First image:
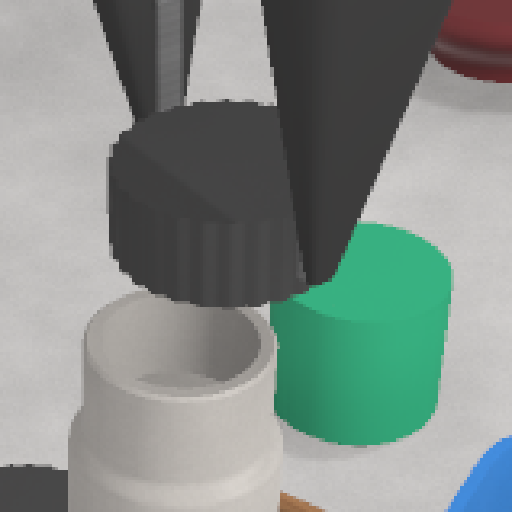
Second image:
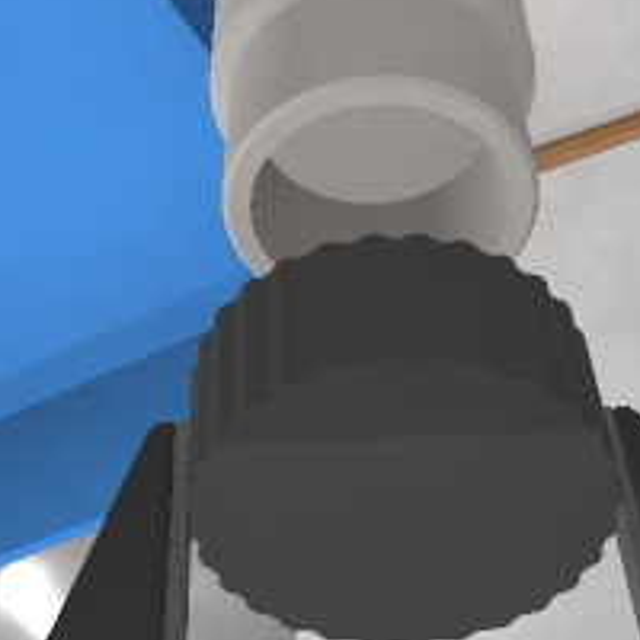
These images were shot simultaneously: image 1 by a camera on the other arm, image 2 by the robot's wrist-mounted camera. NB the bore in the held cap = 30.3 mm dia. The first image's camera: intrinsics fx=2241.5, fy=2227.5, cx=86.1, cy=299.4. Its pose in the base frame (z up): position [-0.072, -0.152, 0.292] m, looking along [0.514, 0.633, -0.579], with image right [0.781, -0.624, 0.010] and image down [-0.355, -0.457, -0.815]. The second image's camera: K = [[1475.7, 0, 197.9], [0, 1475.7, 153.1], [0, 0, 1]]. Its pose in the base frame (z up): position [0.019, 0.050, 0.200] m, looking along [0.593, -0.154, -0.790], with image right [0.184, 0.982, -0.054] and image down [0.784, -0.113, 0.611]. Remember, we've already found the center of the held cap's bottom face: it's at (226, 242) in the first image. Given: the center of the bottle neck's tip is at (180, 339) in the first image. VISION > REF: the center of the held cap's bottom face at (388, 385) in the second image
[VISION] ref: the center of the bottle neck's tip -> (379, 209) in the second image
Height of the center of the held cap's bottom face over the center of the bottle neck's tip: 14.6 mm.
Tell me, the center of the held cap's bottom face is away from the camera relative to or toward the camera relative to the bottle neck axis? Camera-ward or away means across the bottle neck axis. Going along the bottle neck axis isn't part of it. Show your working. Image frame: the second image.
The second image: leading end at (388, 385), bottle neck at (379, 209)
The first image: leading end at (226, 242), bottle neck at (180, 339)
Let g be the gap along the axis, d the offset away from the second image's camera, and s the offset to the right in the second image
s ≈ -0.2 mm
In the second image it looks 15.1 mm out along the axis: 0.64 g + 0.77 d = 15.1
In the first image it looks 6.1 mm across the axis (right is positive): 0.78 d - 0.62 s = 6.1
Solving: g = 14.4 mm, d = 7.7 mm
So: away
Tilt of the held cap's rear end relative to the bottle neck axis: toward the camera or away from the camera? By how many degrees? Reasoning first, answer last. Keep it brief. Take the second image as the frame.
If it were straight, the held cap would be seen about 47° from end-on
It's seen about 45° from end-on
Its rear end leans 47 - 45 = 2° toward the camera, so its leading end points away from the camera
So: toward, 2°
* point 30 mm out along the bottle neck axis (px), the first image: (187, 166)
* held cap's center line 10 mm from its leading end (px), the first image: (227, 183)
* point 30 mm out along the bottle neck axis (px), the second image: (397, 467)
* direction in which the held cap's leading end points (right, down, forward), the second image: [0.03, -0.59, 0.81]
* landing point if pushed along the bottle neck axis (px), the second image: (381, 271)
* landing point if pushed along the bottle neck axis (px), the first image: (222, 323)
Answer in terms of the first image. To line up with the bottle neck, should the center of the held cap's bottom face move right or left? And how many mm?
left, 6.0 mm
